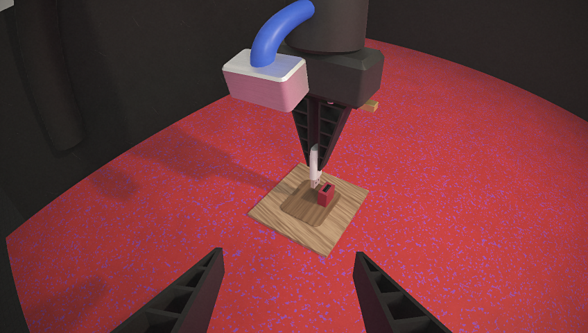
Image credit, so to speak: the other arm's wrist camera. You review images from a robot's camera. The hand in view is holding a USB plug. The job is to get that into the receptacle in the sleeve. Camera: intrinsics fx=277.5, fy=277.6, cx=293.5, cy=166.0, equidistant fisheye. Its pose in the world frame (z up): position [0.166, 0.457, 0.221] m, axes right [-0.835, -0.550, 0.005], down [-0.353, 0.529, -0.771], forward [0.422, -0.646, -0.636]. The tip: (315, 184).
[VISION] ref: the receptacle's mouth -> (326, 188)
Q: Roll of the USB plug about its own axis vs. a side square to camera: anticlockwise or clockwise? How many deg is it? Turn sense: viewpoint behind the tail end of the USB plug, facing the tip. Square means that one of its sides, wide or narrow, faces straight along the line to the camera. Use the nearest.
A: Unclear from this view: somewhere between 45.0° clockwise and 16.0° clockwise. I'd look again from closer, or from another side.

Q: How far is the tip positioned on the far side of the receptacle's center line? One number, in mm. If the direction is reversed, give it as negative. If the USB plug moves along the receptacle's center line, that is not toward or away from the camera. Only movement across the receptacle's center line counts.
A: 1

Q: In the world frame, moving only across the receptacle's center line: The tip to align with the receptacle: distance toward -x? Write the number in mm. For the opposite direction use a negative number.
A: 12

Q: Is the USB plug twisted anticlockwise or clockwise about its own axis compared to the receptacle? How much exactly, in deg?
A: Hard to tell from this view: probably between 21.0° clockwise and 9.0° anticlockwise. A closer look or another angle would help.

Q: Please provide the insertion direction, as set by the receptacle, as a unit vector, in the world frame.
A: [0.00, 0.00, -1.00]

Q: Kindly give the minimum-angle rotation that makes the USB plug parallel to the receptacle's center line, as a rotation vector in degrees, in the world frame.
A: [-1, -2, 0]

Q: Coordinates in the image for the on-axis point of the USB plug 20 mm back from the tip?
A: (315, 169)

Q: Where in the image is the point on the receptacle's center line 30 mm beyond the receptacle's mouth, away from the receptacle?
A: (329, 165)

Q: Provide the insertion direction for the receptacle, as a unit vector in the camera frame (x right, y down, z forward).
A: [0.00, 0.77, 0.64]

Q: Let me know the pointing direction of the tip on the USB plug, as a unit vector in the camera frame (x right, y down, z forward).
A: [0.02, 0.79, 0.61]

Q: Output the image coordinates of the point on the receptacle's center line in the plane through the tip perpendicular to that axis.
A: (326, 186)

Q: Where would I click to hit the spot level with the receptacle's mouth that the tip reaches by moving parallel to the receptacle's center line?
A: (315, 186)
